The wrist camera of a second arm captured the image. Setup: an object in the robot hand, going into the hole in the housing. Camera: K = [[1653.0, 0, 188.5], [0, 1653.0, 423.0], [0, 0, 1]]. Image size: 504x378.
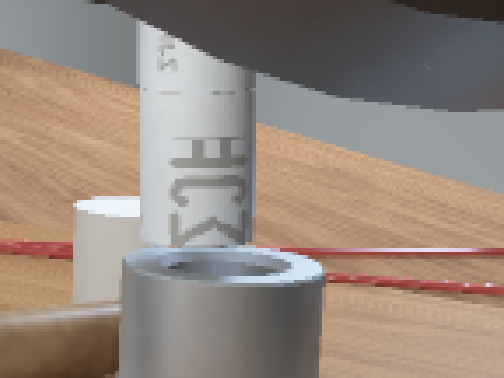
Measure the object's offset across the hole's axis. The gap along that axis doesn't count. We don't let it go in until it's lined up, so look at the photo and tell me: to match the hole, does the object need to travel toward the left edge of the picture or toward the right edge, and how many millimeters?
Toward the right edge, 3.5 mm

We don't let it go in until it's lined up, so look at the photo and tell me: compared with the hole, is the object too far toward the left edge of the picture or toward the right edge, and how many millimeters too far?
Toward the left edge, 3.5 mm

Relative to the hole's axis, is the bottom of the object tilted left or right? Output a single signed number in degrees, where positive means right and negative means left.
3

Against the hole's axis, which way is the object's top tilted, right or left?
Left

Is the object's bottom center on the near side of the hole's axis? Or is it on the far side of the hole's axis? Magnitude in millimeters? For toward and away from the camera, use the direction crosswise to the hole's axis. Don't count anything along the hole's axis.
Can't tell exactly from this view: somewhere between 8.0 mm to the near side and 3.0 mm to the far side. I'd look again from closer, or from another side.

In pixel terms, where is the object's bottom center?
[197, 240]

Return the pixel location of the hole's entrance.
[224, 262]

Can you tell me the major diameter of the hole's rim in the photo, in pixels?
116 px

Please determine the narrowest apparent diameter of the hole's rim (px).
22 px

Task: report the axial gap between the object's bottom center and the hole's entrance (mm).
2.7 mm

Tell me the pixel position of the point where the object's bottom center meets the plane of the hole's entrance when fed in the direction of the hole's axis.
[196, 262]

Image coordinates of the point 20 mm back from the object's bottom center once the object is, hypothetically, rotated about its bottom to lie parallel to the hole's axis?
[205, 79]
